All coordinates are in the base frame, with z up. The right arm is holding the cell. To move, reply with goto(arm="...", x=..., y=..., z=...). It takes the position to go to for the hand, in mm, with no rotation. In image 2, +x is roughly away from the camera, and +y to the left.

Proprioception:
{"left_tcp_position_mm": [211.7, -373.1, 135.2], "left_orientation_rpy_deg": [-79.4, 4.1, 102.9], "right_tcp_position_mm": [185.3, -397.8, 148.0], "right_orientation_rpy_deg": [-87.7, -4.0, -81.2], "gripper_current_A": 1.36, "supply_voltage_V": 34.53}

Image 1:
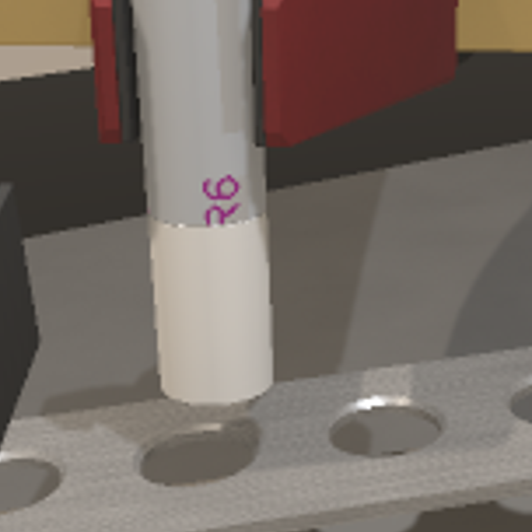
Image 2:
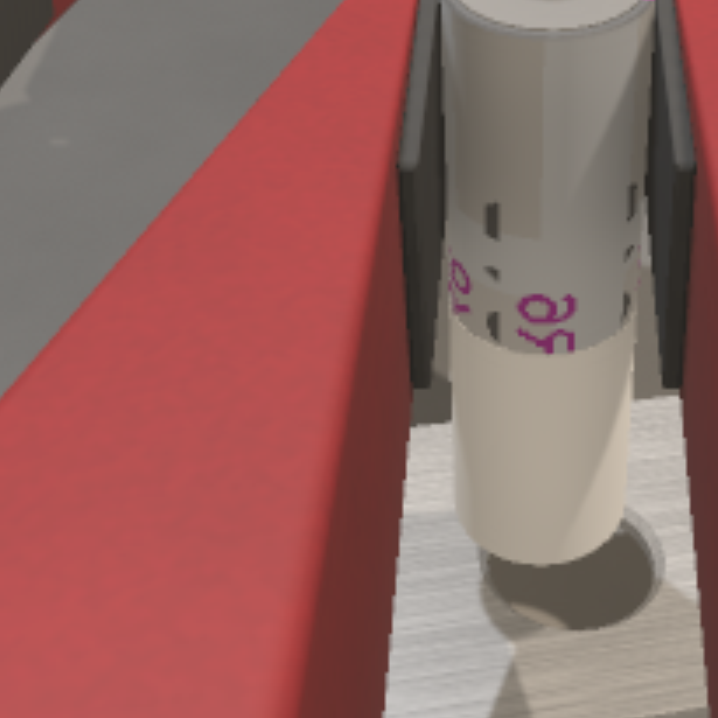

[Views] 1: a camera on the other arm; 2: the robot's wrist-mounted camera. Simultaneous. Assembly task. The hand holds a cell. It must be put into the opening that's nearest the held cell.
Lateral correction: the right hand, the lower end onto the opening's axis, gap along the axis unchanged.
goto(arm="right", x=188.0, y=-400.9, z=148.0)
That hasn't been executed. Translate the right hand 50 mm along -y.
goto(arm="right", x=185.3, y=-447.8, z=148.0)
